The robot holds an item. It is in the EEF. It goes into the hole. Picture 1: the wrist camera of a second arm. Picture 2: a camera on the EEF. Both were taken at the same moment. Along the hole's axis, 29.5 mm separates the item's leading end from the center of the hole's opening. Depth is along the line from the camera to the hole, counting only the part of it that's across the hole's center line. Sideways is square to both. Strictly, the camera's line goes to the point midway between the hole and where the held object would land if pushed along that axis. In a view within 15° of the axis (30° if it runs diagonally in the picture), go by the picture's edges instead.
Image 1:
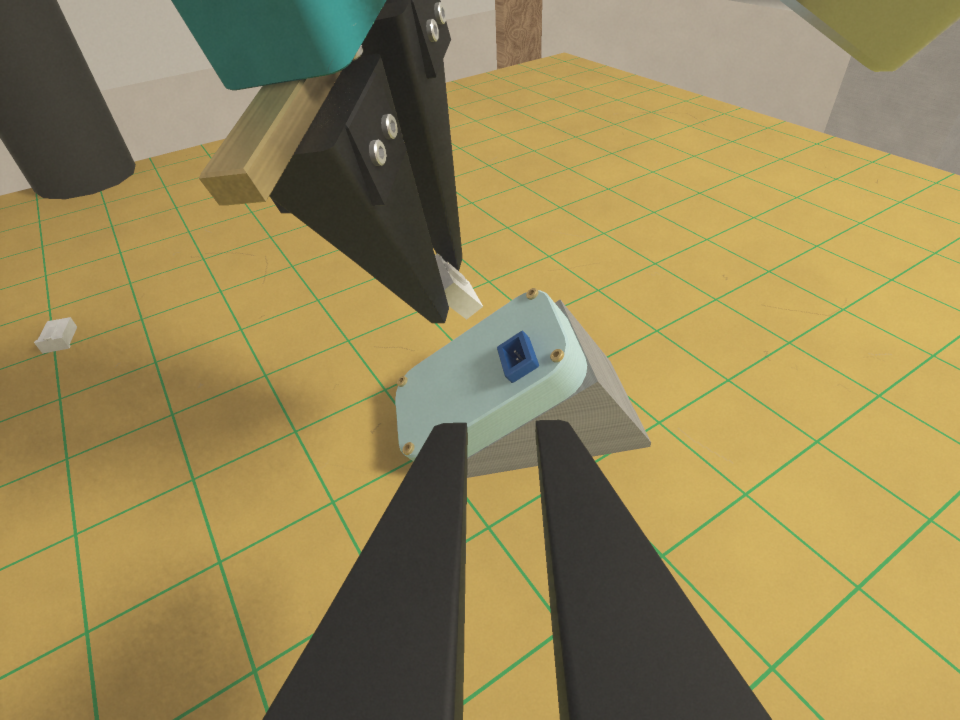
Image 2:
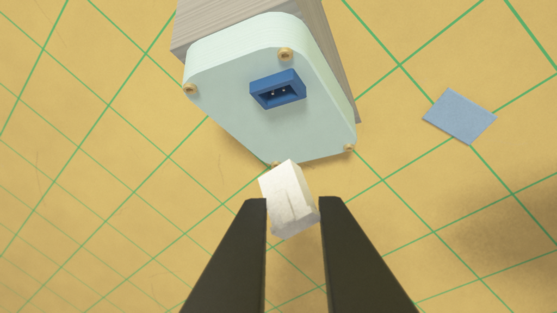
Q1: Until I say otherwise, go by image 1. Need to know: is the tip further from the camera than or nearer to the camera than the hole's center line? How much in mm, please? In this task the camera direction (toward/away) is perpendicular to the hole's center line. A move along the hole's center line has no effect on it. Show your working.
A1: Image 1: tip at [468, 300], hole at [513, 352]
Image 2: tip at [279, 172], hole at [278, 95]
Let g be the gap along the axis, d the offset away from image 1's camera, and s the offset to the right in image 1
s ≈ 1.3 mm
In image 1 it looks 21.9 mm out along the axis: 0.77 g + 0.64 d = 21.9
In image 2 it looks -0.1 mm across the axis (right is positive): -0.72 d - 0.69 s = -0.1
Solving: g = 29.4 mm, d = -1.1 mm
So: nearer, 1.1 mm

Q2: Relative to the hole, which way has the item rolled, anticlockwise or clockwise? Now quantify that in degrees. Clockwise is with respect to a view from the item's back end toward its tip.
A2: anticlockwise, 5°

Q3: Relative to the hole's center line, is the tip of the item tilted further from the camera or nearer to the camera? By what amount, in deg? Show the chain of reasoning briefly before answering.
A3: Tip at [468, 300]
10 mm back along its center line: [451, 287]
If it were straight, that would be at [449, 281]
The difference has a component of 4.8 px nearer to the camera
At about 1.68 px/mm, that's 4.8 / 1.68 = 2.9 mm
Its back end leans asin(2.9 / 10) = 17° that way, so its tip points further from the camera
So: further, 17°

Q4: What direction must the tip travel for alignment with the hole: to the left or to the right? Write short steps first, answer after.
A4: Tip at [468, 300], hole at [513, 352]
Gap along the axis ≈ 29.5 mm
Pushed straight in, it lands at [517, 351]
Its miss has a component of 3.8 px to the right
Scale that way ≈ 2.85 px/mm
Offset = 3.8 / 2.85 = 1.3 mm
So: left

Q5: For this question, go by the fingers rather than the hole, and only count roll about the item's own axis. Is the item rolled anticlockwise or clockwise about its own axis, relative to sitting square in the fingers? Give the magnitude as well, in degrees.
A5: anticlockwise, 30°
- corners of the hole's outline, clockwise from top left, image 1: [502, 347], [518, 336], [526, 358], [508, 369]
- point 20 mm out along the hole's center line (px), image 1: [481, 319]
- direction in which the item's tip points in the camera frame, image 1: [0.49, 0.32, 0.81]
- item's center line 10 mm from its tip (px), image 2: [288, 200]
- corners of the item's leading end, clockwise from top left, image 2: [257, 177], [289, 158], [300, 166], [269, 184]
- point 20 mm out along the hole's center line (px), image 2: [279, 147]
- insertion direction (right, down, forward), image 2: [-0.01, -0.88, 0.47]
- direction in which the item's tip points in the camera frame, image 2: [-0.28, -0.77, 0.57]
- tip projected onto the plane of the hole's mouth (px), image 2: [277, 92]

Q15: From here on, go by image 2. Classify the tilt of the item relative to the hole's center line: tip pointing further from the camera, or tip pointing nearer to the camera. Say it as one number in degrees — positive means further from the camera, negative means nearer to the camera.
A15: 8

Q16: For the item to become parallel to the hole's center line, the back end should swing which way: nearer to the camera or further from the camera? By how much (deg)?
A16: further, 8°

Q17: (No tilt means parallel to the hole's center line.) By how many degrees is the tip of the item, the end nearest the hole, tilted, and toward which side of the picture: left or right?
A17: 15° to the left

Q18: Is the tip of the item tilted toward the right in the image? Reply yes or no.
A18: no

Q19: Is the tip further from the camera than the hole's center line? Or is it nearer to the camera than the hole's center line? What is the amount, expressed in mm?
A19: nearer, 1.7 mm
